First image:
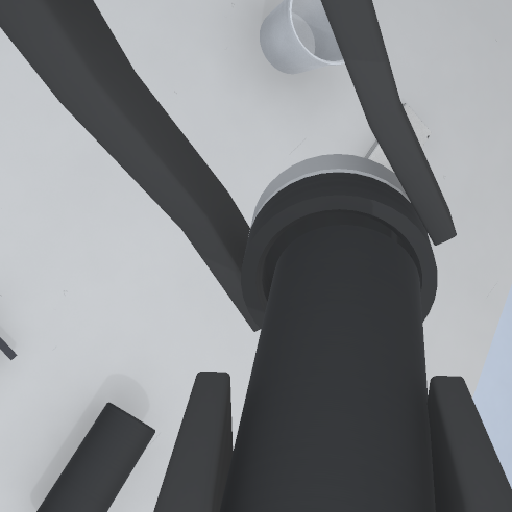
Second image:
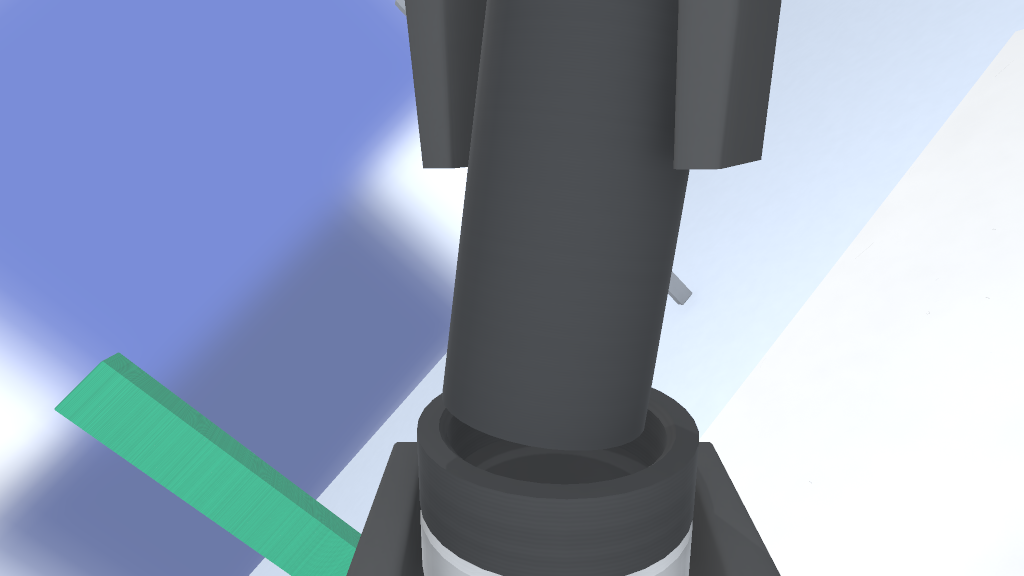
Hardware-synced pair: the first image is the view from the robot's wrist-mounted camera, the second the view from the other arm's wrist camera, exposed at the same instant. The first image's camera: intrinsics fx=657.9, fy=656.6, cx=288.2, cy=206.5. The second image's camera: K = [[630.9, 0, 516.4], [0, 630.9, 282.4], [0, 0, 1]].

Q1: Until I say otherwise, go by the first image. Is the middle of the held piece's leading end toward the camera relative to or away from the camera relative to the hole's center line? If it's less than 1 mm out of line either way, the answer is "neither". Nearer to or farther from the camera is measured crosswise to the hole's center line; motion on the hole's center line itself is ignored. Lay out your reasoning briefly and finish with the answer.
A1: The first image: tip at (345, 285), hole at (338, 284)
The second image: tip at (543, 404), hole at (556, 419)
Let g be the gap along the axis, d the offset away from the first image's camera, and s the offset to the right in the first image
s ≈ 1.5 mm
In the first image it looks 0.2 mm out along the axis: 0.53 g + 0.85 d - 0.01 s = 0.2
In the second image it looks 2.1 mm out along the axis: 0.9 g + 0.41 d + 0.17 s = 2.1
Solving: g = 2.7 mm, d = -1.4 mm
Final answer: Toward
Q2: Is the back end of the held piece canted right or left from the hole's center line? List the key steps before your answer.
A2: Tip at (345, 285)
30 mm back along its center line: (336, 401)
If it were straight, that would be at (351, 385)
The difference has a component of 15.6 px left
At about 6.19 px/mm, that's 15.6 / 6.19 = 2.5 mm
Its back end leans asin(2.5 / 30) = 5° that way, so its tip points right
Final answer: Left
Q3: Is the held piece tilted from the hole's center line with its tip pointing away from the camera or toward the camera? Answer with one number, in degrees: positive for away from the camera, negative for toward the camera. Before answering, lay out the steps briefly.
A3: If it were straight, the held piece would be seen about 32° from end-on
It's seen about 39° from end-on
Its back end leans 39 - 32 = 7° away from the camera, so its tip points toward the camera
Final answer: -7
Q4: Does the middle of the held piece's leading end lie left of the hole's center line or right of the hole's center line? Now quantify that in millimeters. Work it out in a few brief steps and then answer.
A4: Tip at (345, 285), hole at (338, 284)
Gap along the axis ≈ 2.7 mm
Pushed straight in, it lands at (345, 278)
Its miss has a component of 7.4 px right
Scale that way ≈ 4.87 px/mm
Offset = 7.4 / 4.87 = 1.5 mm
Final answer: Right, 1.5 mm
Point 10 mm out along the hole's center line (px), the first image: (339, 311)
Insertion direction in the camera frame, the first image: [0.05, -0.43, 0.90]
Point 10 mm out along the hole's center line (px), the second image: (557, 355)
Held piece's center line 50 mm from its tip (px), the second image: (594, 45)
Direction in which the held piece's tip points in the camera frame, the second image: [-0.13, 0.98, 0.18]
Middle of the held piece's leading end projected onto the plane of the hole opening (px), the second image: (542, 421)
